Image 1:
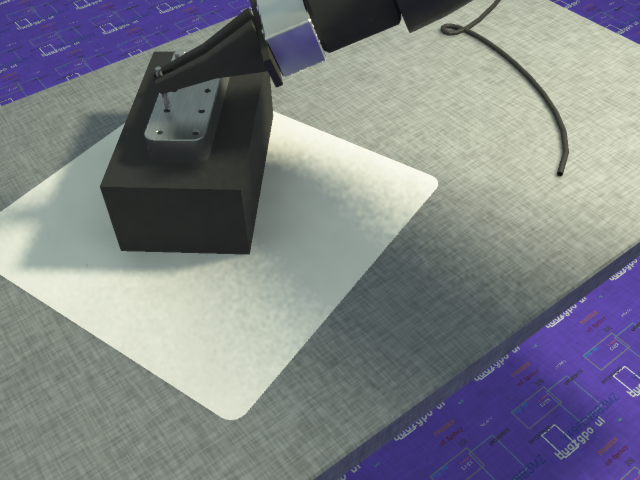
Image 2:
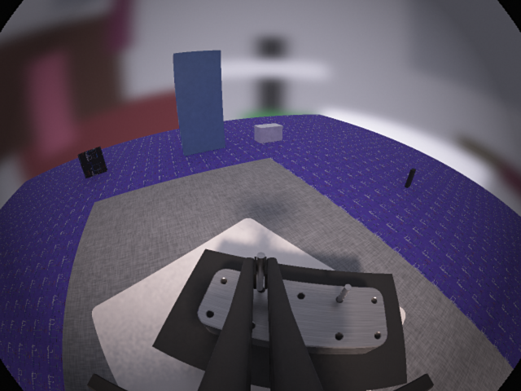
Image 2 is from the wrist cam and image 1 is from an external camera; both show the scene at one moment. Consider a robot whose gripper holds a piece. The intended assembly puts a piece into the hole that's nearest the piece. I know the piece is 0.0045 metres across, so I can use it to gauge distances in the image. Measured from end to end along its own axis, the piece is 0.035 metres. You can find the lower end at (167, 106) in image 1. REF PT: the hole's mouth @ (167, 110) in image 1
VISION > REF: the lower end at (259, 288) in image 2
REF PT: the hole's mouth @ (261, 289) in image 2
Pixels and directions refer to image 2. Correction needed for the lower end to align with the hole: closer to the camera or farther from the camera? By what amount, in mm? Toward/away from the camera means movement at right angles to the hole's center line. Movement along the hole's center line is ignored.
1.1 mm farther

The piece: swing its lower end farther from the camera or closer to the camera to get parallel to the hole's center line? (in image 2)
farther

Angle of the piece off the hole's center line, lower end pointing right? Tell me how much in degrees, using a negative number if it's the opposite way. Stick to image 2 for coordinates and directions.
-2

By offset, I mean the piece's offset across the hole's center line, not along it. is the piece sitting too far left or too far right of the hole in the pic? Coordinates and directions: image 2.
too far left

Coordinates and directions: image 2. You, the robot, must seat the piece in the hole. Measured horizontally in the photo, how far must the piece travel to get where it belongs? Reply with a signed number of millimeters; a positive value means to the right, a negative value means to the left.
+1.3 mm

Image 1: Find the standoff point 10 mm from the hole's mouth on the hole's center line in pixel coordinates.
(164, 99)

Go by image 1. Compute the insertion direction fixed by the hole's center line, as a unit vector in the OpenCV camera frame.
[0.02, 0.69, 0.73]

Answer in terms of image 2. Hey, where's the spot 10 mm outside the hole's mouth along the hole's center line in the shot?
(261, 282)

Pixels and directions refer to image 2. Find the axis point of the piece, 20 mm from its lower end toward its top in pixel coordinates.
(260, 271)

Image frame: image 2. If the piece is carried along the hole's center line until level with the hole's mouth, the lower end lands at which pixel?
(259, 290)

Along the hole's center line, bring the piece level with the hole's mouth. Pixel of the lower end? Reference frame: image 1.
(168, 111)
